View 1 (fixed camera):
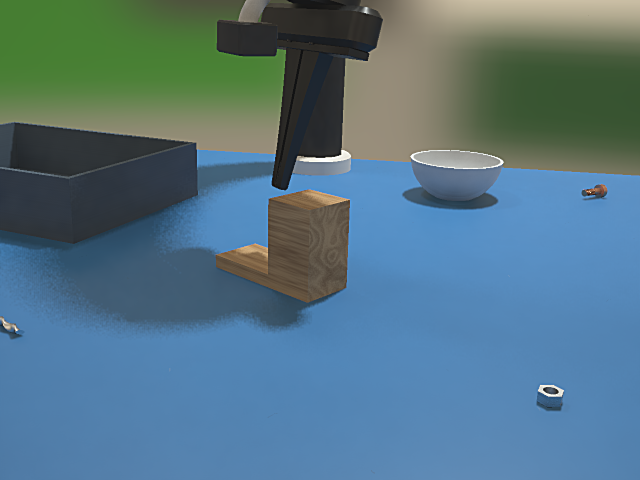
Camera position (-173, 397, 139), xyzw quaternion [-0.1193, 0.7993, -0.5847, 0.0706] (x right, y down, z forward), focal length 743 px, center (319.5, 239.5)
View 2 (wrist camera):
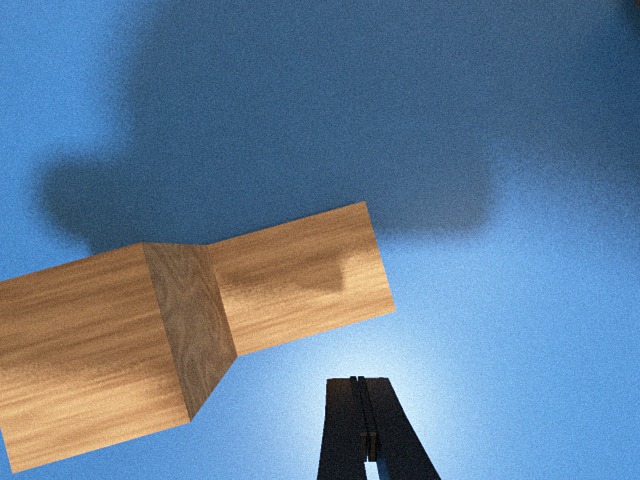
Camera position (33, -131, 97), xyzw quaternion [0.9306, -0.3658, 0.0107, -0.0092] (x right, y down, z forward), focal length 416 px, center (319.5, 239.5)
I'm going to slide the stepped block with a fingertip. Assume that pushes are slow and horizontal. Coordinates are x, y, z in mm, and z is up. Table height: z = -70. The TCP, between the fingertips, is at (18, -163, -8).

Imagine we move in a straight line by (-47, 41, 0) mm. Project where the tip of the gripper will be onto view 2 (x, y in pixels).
(104, 395)

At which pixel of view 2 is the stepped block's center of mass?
(175, 317)

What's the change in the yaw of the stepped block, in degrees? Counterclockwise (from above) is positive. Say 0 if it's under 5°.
-33

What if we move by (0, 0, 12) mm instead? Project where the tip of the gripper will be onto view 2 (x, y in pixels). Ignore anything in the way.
(362, 405)
